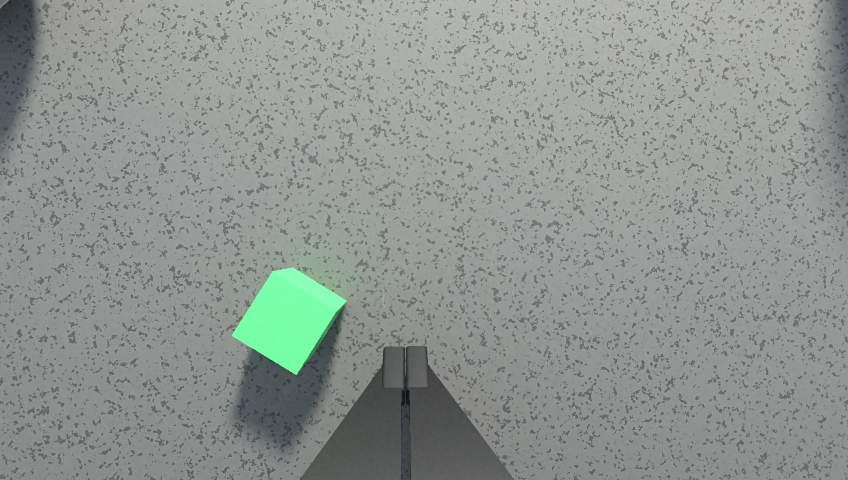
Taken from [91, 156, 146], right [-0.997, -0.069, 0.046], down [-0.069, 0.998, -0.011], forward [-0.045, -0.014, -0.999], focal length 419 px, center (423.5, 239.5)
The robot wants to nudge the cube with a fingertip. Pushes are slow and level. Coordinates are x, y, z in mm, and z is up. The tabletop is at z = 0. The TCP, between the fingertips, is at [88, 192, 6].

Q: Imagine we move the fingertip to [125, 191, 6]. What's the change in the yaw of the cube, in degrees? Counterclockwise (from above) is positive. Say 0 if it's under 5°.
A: -43
